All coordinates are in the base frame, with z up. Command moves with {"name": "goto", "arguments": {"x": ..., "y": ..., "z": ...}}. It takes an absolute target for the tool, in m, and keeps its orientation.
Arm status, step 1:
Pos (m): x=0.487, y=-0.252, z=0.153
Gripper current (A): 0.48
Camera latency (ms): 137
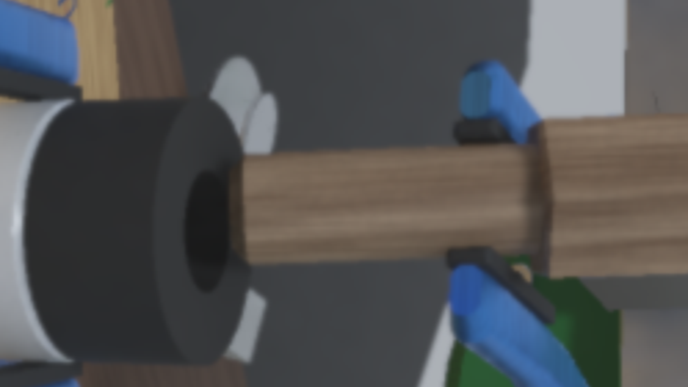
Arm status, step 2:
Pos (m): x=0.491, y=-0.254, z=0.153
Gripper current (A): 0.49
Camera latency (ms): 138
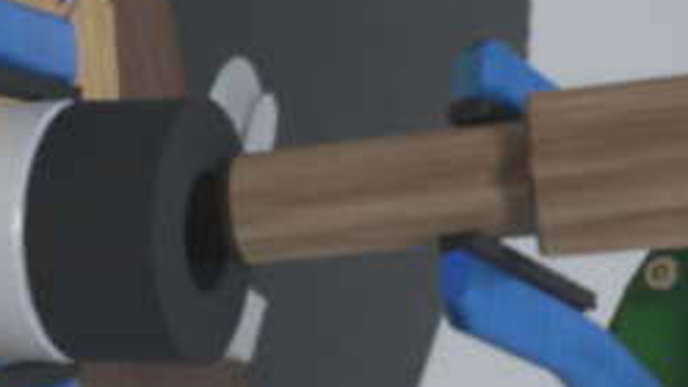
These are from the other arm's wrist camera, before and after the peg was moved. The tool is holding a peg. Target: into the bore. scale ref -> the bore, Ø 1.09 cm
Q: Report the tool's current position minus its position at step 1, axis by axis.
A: x=0.004, y=-0.002, z=0.000
